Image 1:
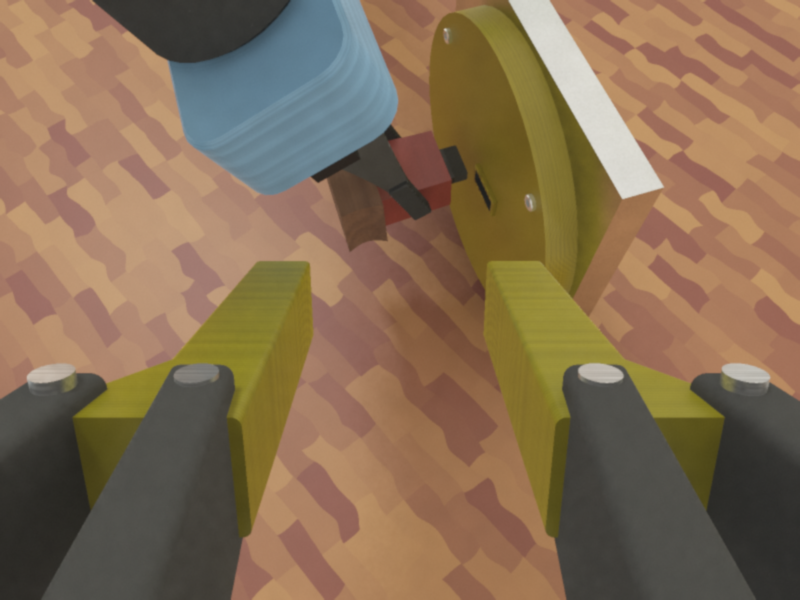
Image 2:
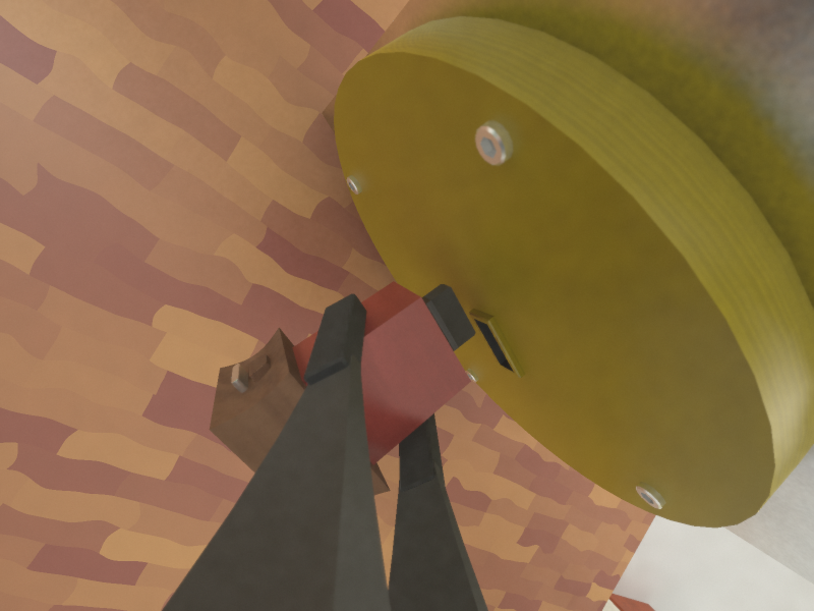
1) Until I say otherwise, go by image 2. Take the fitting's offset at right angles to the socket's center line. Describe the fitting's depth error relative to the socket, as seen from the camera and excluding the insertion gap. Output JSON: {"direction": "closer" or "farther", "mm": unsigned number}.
{"direction": "closer", "mm": 9.1}
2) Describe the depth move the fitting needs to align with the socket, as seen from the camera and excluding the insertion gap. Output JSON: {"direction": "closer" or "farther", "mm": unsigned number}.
{"direction": "farther", "mm": 9.1}
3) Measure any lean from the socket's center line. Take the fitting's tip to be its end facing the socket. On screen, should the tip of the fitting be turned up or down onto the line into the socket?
up
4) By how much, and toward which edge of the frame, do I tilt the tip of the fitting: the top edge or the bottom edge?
2° toward the top edge
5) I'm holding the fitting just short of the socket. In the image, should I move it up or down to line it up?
down
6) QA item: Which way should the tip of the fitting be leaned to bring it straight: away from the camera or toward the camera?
The tip should be leaned 2° away from the camera.
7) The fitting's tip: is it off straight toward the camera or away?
Toward, by 2°.
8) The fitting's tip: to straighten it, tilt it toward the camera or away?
Away, by 2°.
